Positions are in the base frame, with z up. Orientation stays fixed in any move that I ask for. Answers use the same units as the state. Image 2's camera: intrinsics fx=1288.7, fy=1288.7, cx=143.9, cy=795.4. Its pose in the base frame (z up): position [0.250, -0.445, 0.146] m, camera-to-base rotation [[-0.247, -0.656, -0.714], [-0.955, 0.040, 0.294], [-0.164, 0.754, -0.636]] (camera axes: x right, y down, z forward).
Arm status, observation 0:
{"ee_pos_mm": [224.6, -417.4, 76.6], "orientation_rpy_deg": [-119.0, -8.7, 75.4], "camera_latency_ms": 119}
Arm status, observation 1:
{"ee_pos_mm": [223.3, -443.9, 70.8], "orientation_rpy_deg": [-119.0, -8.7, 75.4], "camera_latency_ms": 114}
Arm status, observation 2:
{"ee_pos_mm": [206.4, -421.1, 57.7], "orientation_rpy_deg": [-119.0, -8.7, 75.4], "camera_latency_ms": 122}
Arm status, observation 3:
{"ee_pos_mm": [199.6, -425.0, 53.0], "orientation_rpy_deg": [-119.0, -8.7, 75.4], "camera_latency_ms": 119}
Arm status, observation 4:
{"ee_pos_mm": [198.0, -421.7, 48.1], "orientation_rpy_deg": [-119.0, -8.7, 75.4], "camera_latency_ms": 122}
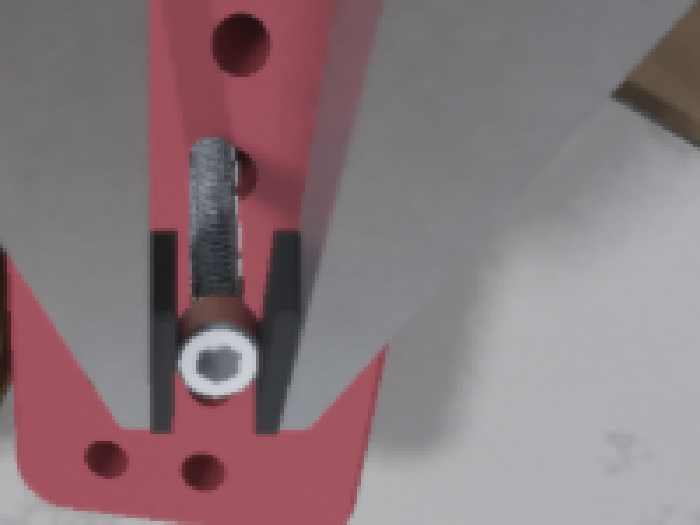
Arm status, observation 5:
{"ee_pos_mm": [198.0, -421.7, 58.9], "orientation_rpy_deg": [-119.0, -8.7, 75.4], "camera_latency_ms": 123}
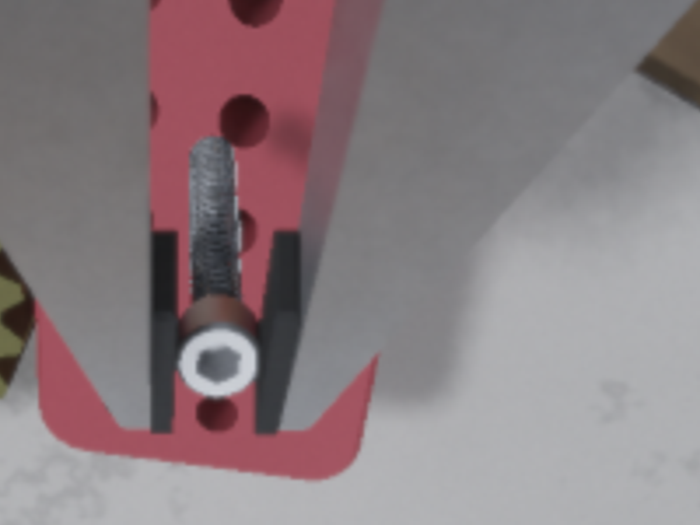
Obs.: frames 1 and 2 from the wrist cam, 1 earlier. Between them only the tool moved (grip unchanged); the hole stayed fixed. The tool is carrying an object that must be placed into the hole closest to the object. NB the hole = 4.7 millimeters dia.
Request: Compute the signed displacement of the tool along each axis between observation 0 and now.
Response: [-26.6, -4.3, -17.7]
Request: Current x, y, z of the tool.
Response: [198.0, -421.7, 58.9]
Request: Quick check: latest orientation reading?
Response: [-119.0, -8.7, 75.4]
